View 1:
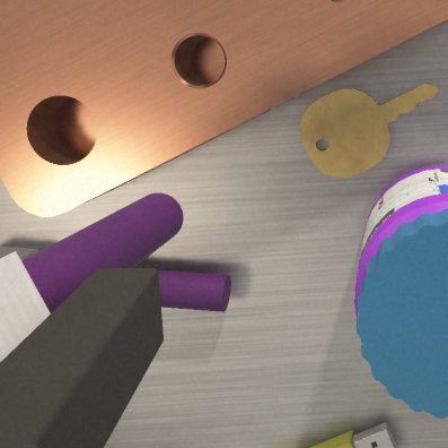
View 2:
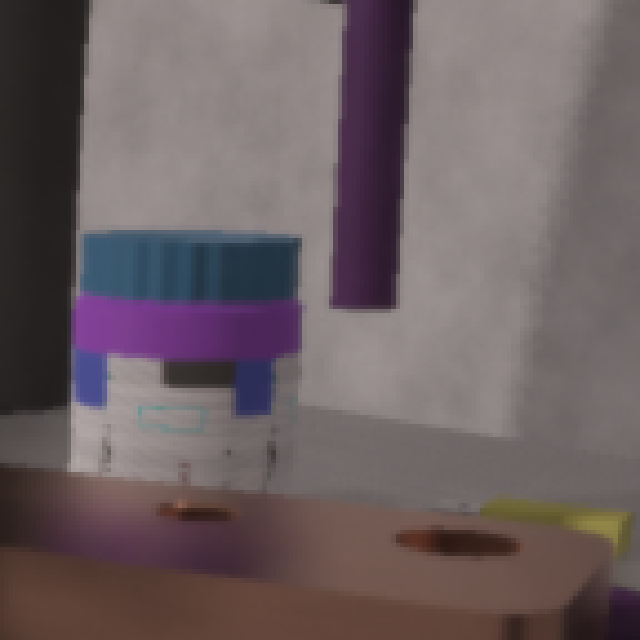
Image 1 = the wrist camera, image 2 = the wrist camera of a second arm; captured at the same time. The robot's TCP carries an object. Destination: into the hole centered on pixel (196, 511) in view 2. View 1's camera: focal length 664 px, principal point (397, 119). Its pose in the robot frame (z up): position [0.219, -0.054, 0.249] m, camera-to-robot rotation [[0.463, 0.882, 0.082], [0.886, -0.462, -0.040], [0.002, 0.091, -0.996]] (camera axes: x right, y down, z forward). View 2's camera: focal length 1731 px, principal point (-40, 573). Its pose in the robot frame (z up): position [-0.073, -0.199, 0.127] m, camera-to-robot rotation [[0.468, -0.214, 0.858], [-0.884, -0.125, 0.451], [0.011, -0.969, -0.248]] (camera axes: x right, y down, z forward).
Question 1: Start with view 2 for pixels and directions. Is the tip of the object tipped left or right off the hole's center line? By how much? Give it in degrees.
right, 1 degree

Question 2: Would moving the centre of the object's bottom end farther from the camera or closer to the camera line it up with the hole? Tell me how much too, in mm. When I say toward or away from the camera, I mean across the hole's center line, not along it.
closer, 25 mm

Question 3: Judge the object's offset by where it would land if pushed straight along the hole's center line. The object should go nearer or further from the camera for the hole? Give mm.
Nearer, 25 mm.

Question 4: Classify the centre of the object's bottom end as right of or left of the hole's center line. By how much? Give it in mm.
right, 26 mm

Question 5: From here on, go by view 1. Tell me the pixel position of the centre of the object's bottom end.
(158, 217)

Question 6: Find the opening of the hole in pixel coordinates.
(198, 60)

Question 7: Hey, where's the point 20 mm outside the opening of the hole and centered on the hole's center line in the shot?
(174, 60)

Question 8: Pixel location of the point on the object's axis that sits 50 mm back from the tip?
(46, 288)

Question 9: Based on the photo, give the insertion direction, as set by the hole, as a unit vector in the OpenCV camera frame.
[0.00, -0.09, 1.00]

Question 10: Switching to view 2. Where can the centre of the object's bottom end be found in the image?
(363, 307)

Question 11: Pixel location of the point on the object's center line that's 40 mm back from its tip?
(376, 68)

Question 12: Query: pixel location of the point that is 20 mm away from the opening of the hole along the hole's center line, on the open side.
(202, 392)

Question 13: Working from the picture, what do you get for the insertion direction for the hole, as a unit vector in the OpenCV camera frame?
[-0.01, 0.97, 0.25]

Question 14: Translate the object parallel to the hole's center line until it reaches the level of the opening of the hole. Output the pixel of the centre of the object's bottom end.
(350, 489)

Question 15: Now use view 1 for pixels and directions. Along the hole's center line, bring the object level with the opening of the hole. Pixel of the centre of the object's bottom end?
(199, 189)

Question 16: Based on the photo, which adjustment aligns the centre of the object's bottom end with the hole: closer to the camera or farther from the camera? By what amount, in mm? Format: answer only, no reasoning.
closer, 12 mm

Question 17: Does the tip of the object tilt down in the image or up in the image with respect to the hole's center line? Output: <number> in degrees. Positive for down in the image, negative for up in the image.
+1
